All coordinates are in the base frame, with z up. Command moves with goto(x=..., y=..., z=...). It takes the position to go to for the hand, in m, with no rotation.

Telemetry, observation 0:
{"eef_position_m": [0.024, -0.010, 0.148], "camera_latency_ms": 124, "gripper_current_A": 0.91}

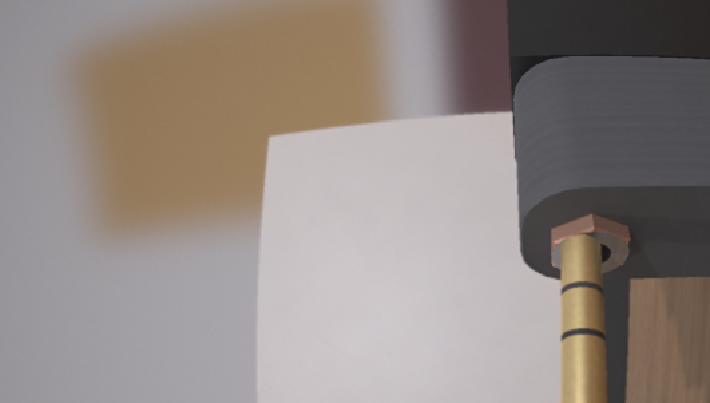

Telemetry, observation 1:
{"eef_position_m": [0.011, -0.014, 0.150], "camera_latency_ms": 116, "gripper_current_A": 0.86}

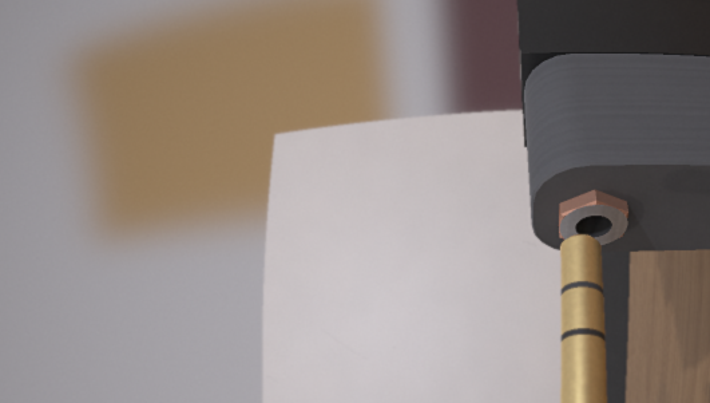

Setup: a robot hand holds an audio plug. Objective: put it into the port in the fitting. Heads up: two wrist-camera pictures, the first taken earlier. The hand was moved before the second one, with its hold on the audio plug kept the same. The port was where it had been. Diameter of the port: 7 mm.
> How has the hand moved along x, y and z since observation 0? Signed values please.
[-0.013, -0.004, 0.002]
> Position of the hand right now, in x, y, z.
[0.011, -0.014, 0.150]
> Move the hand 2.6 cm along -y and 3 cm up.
goto(x=0.011, y=-0.040, z=0.180)
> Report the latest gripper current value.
0.86 A
